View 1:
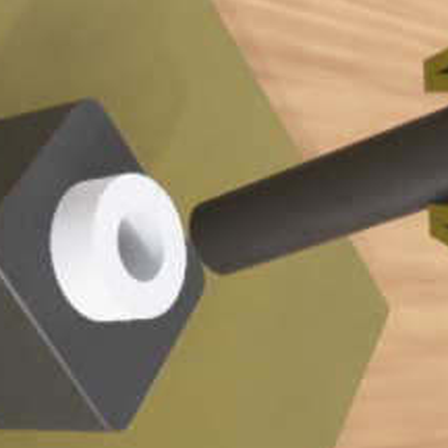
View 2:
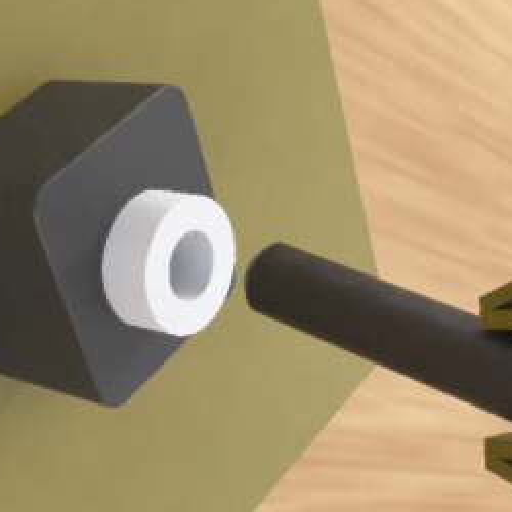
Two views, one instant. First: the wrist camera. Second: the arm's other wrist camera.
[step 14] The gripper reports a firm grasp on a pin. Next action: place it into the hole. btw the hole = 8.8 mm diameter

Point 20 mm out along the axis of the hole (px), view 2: (338, 291)

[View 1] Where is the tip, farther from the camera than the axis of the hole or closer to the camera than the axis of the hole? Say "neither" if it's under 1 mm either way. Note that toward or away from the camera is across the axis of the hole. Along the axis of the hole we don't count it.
neither

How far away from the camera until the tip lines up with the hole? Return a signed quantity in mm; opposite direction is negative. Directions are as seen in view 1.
0.3
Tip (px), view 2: (259, 273)
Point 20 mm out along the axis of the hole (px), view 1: (287, 227)
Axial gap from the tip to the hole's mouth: 9.4 mm
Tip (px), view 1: (204, 242)
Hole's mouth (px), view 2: (191, 266)
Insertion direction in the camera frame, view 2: [-0.68, -0.16, 0.72]
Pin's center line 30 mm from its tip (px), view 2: (505, 372)

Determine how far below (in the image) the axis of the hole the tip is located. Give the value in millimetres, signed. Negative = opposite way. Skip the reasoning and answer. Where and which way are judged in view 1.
0.5

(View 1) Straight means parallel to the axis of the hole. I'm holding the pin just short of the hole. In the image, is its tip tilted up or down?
Down

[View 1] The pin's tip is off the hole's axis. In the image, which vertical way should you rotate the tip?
Up
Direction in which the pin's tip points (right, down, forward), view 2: [-0.65, -0.34, 0.68]
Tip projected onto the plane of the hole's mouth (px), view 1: (139, 249)
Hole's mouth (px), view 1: (141, 244)
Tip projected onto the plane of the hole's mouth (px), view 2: (194, 261)

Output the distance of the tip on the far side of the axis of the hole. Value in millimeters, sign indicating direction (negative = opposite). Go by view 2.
0.3
